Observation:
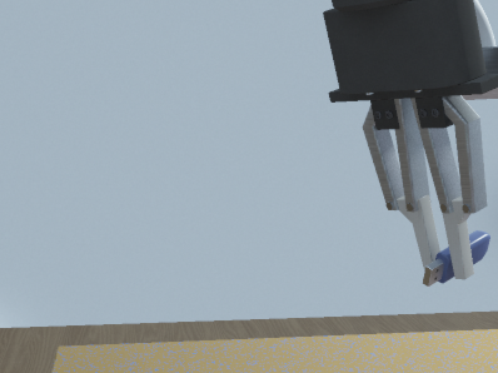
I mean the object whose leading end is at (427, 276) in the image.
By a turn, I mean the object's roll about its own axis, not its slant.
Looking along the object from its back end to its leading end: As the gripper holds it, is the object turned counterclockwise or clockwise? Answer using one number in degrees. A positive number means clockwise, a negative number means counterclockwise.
-26.1
